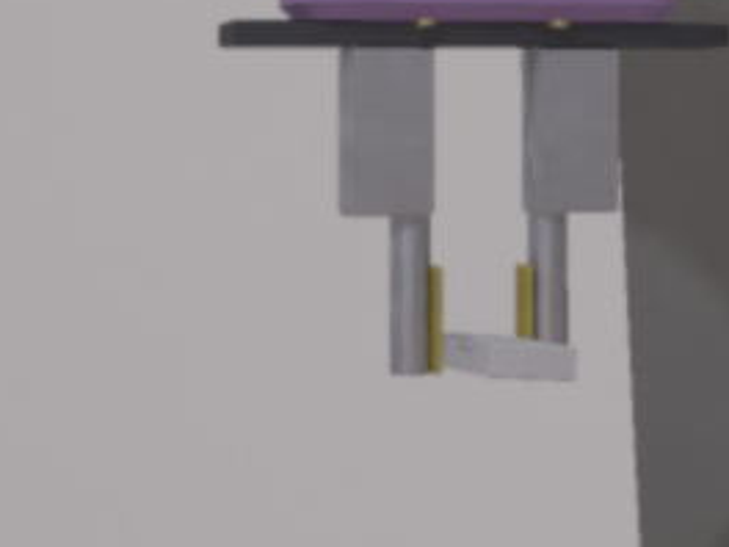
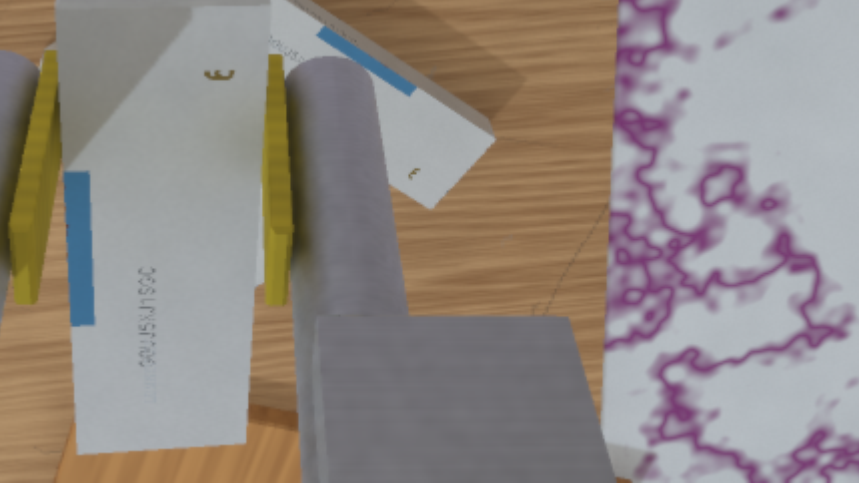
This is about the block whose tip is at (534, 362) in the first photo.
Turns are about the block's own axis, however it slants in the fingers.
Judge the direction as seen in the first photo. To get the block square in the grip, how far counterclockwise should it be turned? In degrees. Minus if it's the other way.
+4

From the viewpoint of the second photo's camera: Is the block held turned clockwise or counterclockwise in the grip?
counterclockwise

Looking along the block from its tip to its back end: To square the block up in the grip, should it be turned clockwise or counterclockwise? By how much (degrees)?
counterclockwise, 4°
